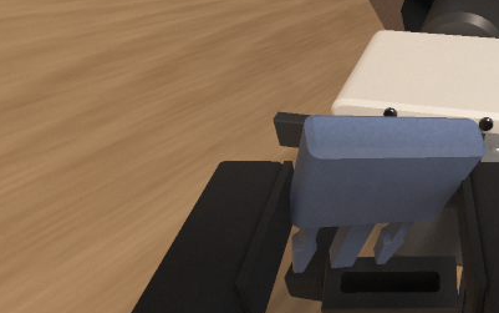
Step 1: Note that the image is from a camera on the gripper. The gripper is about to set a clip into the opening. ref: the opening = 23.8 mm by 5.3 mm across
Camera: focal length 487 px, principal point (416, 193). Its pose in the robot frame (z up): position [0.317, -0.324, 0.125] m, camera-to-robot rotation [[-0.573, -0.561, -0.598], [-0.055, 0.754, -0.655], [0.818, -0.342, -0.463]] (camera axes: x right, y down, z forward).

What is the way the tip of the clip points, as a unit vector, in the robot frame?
[-0.58, -0.15, -0.80]
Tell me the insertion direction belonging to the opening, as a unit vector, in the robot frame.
[-0.81, -0.16, -0.56]
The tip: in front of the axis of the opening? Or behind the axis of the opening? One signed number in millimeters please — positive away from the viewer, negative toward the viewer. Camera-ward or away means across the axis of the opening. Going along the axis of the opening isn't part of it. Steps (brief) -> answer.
Tip at (340, 259), opening at (390, 281)
Gap along the axis ≈ 12.5 mm
Pushed straight in, it lands at (347, 280)
Its miss has a component of 13.2 px away from the viewer
Scale that way ≈ 3.9 px/mm
Offset = 13.2 / 3.9 = 3.4 mm
Final answer: 3.4
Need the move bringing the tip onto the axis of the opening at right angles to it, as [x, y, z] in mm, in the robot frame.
[-5.8, -0.1, 8.5]
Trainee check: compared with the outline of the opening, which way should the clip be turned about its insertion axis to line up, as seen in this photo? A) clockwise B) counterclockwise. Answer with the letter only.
A
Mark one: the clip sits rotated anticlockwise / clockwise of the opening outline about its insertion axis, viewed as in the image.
anticlockwise
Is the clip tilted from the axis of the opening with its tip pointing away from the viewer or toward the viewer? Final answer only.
away
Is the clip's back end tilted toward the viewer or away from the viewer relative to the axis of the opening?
toward
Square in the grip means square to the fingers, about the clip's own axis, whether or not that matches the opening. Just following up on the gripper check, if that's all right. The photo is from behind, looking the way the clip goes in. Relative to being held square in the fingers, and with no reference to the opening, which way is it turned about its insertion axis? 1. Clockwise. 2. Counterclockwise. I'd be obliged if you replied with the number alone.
2
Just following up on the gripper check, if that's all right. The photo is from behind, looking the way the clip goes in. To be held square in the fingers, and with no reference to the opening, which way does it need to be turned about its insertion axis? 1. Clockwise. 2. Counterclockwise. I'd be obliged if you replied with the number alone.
1
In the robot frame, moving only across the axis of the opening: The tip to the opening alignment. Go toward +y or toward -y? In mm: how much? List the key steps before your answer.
Move to the right ≈ 9.7 mm, along [-0.49, -0.34, 0.81]
Move away from the viewer ≈ -3.4 mm, along [0.32, -0.93, -0.20]
y: 9.7 × -0.34 + -3.4 × -0.93 = -0.1 mm
Final answer: -y, 0.1 mm
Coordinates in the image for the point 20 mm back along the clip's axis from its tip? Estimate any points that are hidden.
(360, 218)
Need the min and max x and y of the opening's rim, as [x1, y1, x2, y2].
[339, 271, 440, 292]
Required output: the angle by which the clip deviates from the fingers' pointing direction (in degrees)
68°
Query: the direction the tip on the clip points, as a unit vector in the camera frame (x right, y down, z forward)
[-0.31, 0.49, 0.81]
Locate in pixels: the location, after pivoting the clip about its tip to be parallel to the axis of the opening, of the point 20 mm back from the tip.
(323, 214)
